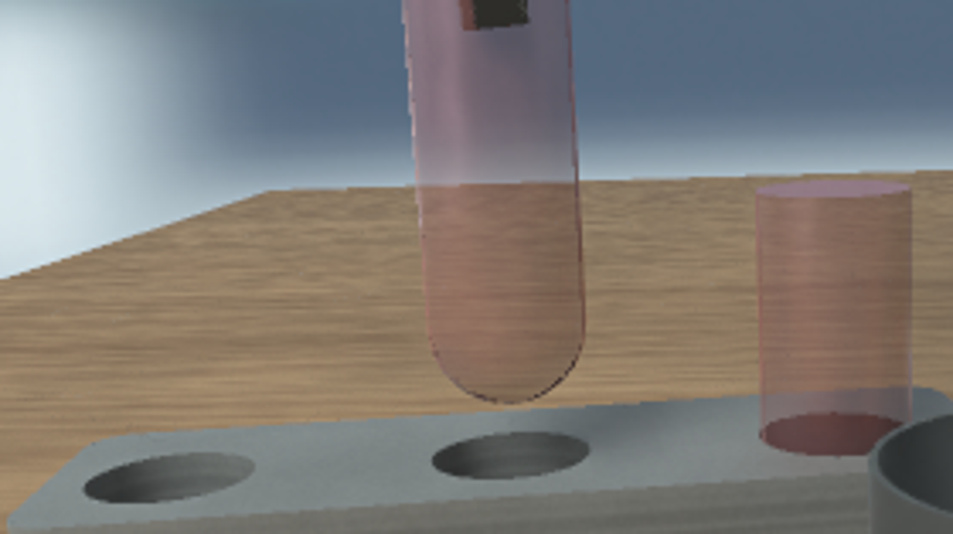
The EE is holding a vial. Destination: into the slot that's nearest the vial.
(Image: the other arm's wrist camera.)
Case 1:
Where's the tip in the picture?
[512, 399]

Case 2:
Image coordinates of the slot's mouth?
[511, 454]

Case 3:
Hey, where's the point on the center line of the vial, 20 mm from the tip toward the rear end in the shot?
[502, 252]

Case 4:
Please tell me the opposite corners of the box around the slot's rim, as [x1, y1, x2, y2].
[431, 432, 590, 479]

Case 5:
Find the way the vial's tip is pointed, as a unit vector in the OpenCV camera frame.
[0.03, 0.98, 0.20]

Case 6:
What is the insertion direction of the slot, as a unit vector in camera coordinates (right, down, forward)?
[0.03, 0.98, 0.20]

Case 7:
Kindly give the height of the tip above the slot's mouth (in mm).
8.2

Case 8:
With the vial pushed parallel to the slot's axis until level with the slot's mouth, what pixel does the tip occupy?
[515, 458]

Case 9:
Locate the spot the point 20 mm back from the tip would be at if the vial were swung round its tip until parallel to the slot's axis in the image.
[502, 252]

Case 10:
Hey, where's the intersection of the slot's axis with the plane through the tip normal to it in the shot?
[507, 396]

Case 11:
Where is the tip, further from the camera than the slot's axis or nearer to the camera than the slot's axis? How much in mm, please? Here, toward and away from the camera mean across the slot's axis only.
2.1 mm nearer
